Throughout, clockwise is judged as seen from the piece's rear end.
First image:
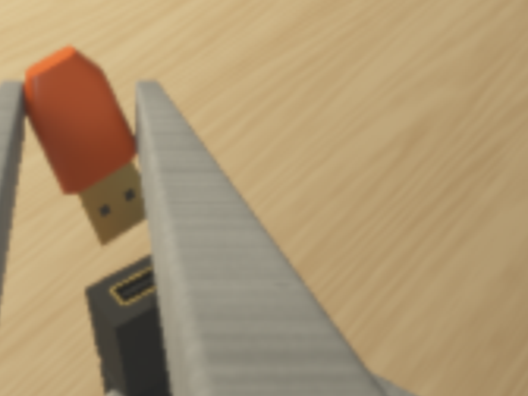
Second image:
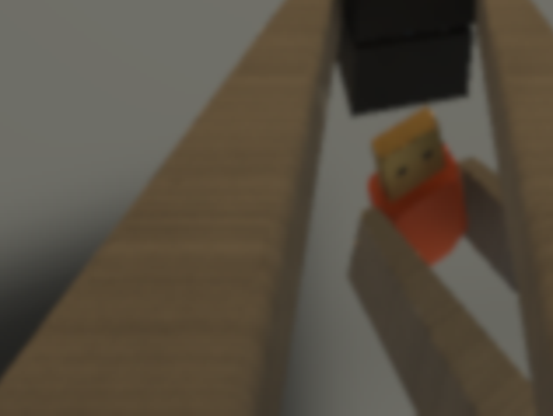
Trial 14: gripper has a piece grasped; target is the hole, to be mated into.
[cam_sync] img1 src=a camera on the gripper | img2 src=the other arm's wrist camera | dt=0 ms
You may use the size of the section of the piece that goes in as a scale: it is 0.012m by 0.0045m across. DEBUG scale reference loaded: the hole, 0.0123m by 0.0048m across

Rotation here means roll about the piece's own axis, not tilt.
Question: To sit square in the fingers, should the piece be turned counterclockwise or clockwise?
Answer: clockwise
